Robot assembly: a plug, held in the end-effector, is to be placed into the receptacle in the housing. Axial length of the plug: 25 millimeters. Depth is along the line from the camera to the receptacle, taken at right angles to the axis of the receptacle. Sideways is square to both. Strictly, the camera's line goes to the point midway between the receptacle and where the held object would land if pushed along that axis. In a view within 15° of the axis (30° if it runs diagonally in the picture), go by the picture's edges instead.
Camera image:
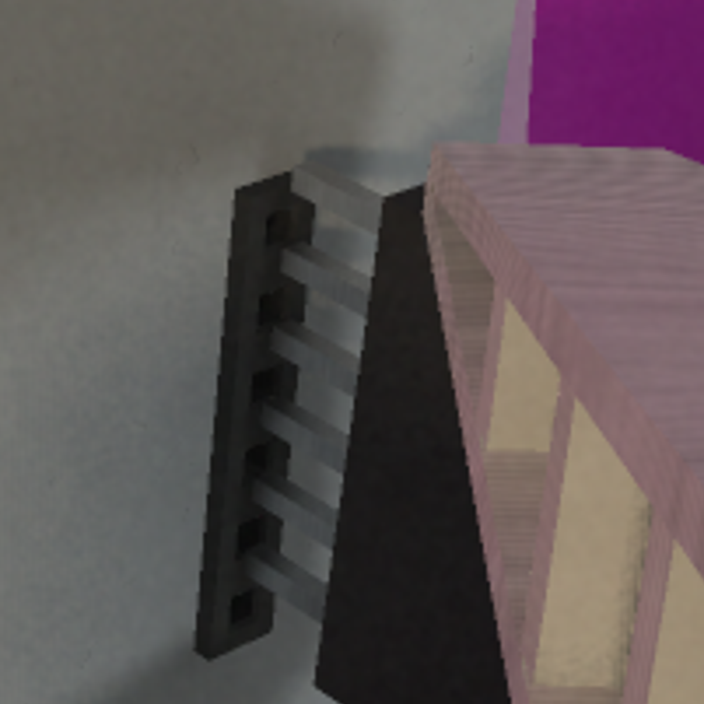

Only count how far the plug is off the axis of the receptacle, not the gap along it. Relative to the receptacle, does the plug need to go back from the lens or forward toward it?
Back from the lens, 2.2 mm.

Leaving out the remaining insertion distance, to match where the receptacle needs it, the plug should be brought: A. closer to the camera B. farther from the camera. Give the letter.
B

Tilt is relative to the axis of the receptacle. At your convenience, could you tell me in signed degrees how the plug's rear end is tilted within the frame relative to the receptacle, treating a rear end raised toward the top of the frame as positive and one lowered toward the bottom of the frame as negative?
-2°

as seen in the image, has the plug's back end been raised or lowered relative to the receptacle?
it's been lowered.

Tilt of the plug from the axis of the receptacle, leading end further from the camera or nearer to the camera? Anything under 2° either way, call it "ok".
ok
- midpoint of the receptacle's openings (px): (262, 425)
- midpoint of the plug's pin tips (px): (276, 372)
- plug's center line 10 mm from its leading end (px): (404, 447)
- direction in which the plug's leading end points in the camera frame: [-0.63, -0.37, 0.68]
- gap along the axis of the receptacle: 0.6 mm
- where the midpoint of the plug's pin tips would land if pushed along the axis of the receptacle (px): (268, 368)
